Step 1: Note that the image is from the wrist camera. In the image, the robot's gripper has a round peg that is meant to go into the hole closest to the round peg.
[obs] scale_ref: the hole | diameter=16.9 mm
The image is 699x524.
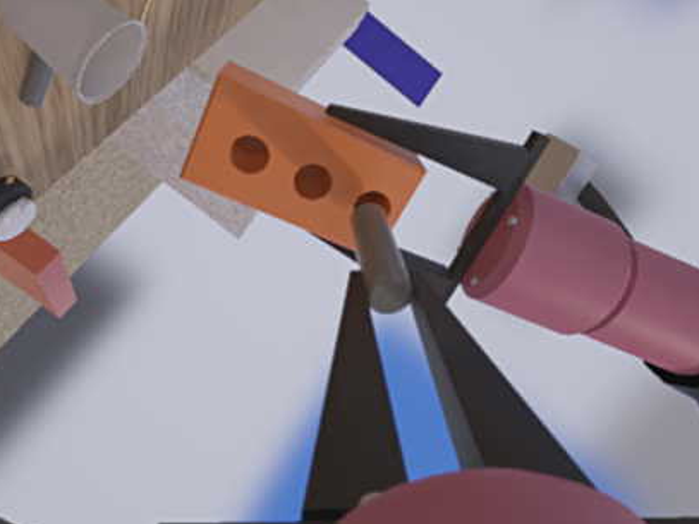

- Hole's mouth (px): [372, 208]
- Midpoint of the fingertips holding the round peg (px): [383, 278]
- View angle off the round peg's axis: 26°
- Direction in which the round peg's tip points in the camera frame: [-0.03, -0.45, 0.89]
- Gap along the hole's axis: 9.0 mm
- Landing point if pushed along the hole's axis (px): [365, 209]
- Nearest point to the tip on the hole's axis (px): [374, 217]
